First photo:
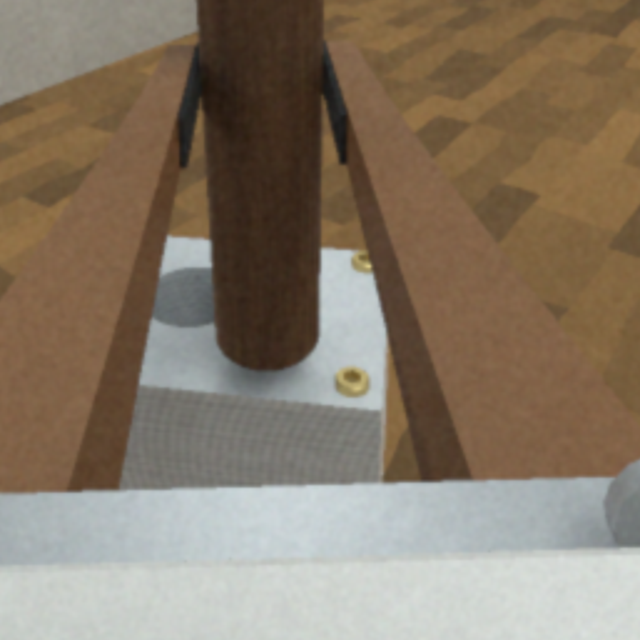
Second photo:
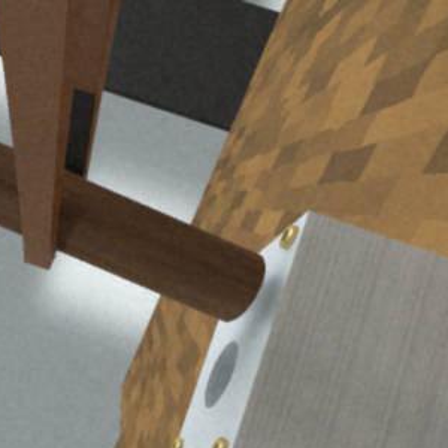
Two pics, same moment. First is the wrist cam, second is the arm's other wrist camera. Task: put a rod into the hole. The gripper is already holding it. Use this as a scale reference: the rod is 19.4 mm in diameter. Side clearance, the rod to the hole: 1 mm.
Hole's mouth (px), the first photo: x=193, y=295
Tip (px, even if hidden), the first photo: x=267, y=336
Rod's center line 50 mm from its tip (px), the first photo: x=262, y=98
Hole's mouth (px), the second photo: x=220, y=374
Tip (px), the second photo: x=245, y=290
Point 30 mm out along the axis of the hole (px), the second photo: x=124, y=338
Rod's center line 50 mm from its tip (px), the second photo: x=72, y=216
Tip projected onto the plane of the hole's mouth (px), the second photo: x=267, y=298
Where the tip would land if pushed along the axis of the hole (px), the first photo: x=268, y=361
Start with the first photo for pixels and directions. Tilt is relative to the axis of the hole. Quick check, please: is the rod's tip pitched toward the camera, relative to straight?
No
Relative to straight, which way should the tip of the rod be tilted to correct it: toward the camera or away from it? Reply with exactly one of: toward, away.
toward
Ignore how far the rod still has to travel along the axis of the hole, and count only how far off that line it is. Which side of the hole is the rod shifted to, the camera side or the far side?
The camera side, 22.3 mm.
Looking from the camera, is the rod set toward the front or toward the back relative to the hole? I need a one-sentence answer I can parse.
It is set toward the front.
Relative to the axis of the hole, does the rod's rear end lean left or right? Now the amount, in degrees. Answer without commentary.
0°
